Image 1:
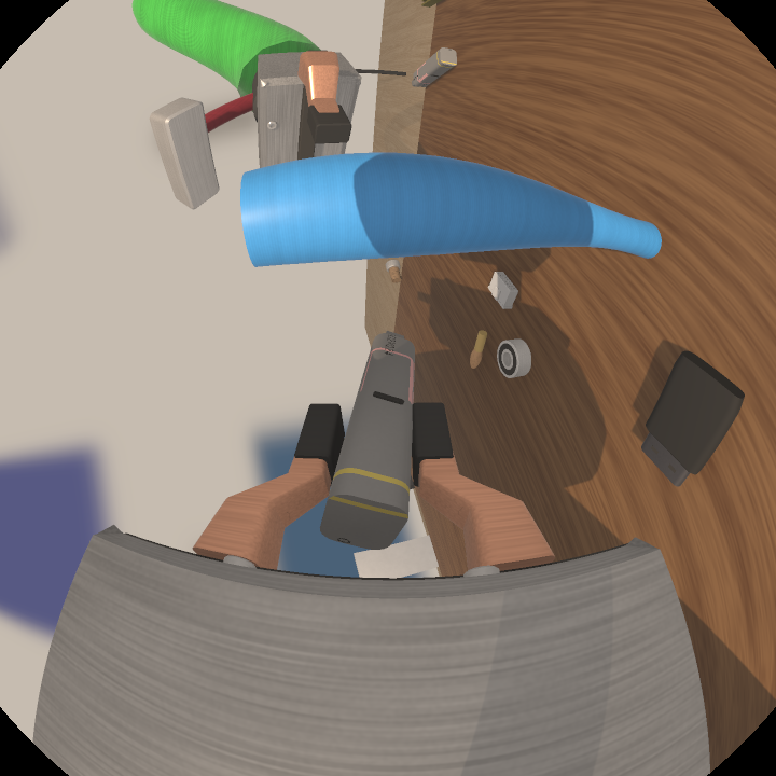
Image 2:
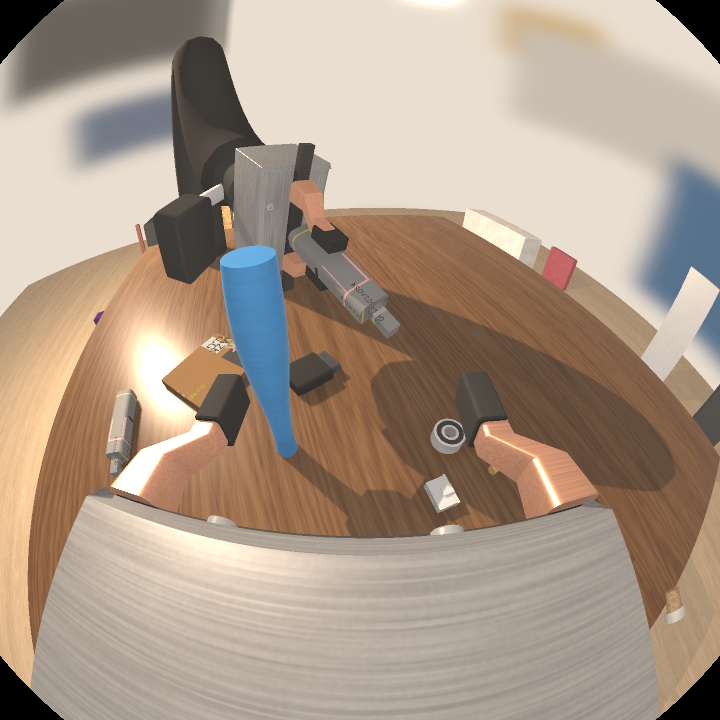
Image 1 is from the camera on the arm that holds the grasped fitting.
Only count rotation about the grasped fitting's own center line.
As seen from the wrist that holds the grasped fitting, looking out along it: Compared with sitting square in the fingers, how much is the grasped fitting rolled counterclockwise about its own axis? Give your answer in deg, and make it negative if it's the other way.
-18

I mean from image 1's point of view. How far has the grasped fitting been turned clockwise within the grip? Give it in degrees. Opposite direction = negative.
18

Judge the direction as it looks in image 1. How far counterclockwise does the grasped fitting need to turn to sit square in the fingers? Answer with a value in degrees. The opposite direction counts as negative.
18

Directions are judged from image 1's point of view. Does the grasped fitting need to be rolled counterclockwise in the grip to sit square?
Yes
